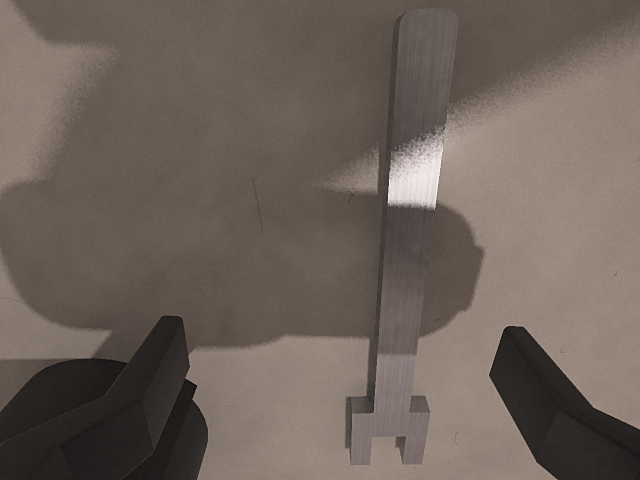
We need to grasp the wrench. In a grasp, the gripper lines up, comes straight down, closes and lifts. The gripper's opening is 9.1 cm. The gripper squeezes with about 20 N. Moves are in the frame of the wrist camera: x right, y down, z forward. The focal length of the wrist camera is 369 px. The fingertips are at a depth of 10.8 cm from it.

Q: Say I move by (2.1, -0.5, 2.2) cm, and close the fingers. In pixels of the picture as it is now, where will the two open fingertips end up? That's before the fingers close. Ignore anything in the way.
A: (269, 312) and (526, 320)

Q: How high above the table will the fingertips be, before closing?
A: 1.4 cm

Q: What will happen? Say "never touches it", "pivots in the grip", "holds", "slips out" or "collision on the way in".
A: never touches it
